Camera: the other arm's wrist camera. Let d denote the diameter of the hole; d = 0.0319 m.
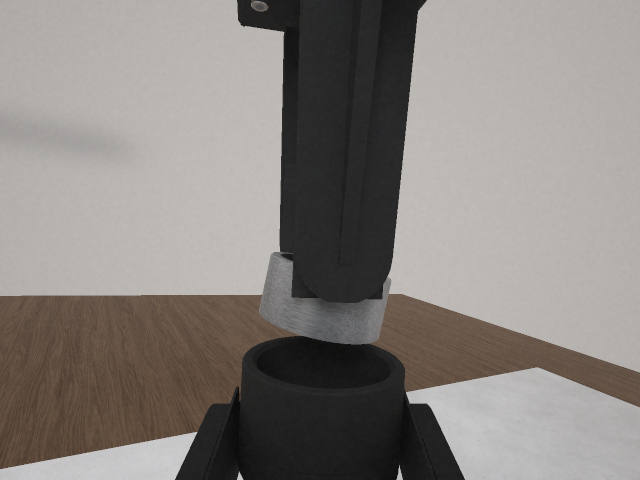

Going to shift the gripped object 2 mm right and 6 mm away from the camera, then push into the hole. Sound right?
No. That move goes the wrong way. Swing the gripped object's rear end 9° left, pivoting on its leading end. Move the gripped object 2 mm right and 6 mm towards the camera. Then push it straight in.
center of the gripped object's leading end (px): (318, 321)
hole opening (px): (323, 358)
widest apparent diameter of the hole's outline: 134 px
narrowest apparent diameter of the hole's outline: 47 px
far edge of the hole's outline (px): (324, 339)
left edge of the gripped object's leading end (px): (259, 308)
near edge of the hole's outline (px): (322, 386)
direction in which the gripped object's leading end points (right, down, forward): [-0.21, 0.98, 0.04]
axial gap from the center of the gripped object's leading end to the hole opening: 7 mm
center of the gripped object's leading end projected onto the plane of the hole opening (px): (317, 349)
